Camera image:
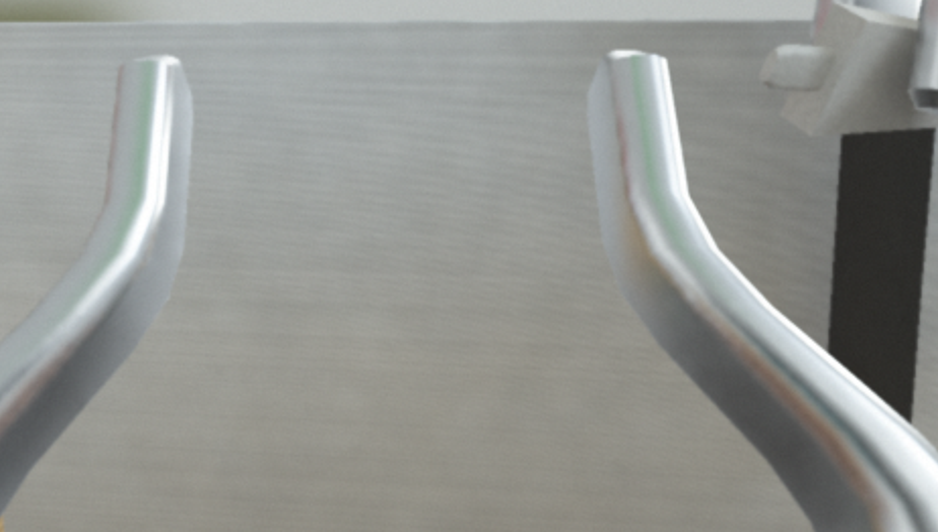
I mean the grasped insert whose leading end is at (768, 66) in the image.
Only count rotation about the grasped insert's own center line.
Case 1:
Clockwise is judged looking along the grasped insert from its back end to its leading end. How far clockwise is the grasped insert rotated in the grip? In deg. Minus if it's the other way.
-27

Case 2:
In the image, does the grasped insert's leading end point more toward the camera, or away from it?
Toward

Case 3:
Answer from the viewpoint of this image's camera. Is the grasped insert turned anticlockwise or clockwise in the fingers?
Clockwise

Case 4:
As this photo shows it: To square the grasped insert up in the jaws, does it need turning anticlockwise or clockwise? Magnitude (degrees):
Anticlockwise, 27°
